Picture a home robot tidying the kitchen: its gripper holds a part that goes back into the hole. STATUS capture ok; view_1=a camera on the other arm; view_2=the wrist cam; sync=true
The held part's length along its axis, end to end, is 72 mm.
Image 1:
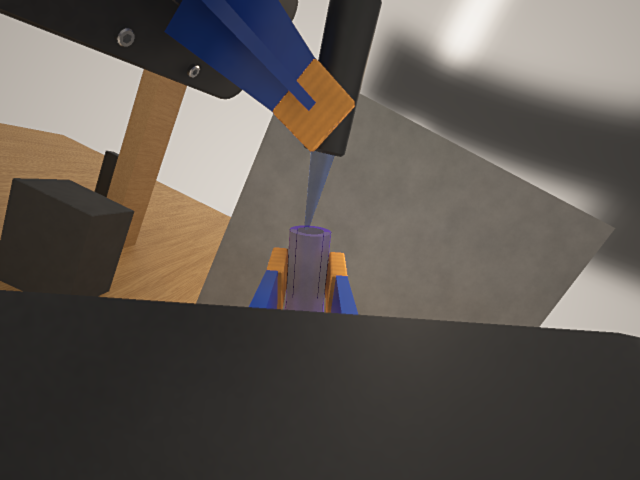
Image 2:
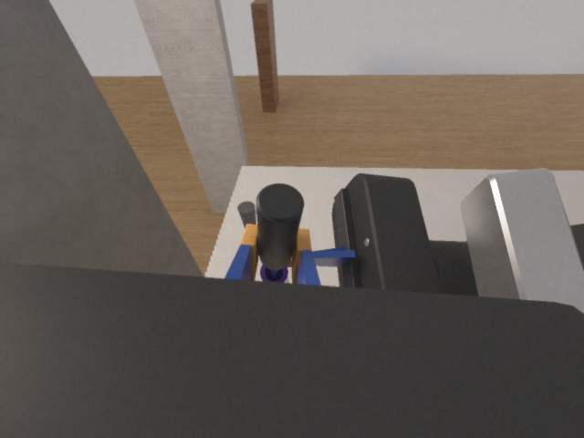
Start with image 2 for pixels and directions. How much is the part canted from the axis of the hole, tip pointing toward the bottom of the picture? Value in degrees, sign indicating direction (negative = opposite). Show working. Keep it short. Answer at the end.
Tip at (274, 274)
50 mm back along its center line: (277, 233)
If it were straight, that would be at (270, 250)
The difference has a component of 17.2 px toward the top of the picture
At about 2.54 px/mm, that's 17.2 / 2.54 = 6.8 mm
Its back end leans asin(6.8 / 50) = 8° that way, so its tip points toward the bottom of the picture
Answer: +8
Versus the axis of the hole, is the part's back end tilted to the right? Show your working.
Tip at (274, 274)
50 mm back along its center line: (277, 233)
If it were straight, that would be at (270, 250)
The difference has a component of 6.9 px to the right
At about 2.68 px/mm, that's 6.9 / 2.68 = 2.6 mm
Its back end leans asin(2.6 / 50) = 3° that way, so its tip points to the left
Answer: Yes
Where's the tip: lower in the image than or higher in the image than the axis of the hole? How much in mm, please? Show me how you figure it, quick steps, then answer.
Tip at (274, 274), hole at (274, 271)
Gap along the axis ≈ 0.3 mm
Pushed straight in, it lands at (274, 274)
Its miss has a component of 3.0 px toward the bottom of the picture
Scale that way ≈ 1.79 px/mm
Offset = 3.0 / 1.79 = 1.7 mm
Answer: 1.7 mm lower
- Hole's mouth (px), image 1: (310, 230)
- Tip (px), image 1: (306, 229)
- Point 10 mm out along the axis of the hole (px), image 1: (312, 204)
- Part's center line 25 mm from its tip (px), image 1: (320, 162)
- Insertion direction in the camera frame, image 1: [-0.09, 0.95, 0.31]
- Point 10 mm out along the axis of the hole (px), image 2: (273, 268)
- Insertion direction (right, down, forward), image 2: [-0.05, 0.36, 0.93]
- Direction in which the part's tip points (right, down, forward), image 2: [-0.10, 0.48, 0.87]
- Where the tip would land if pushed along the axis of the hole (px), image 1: (306, 230)
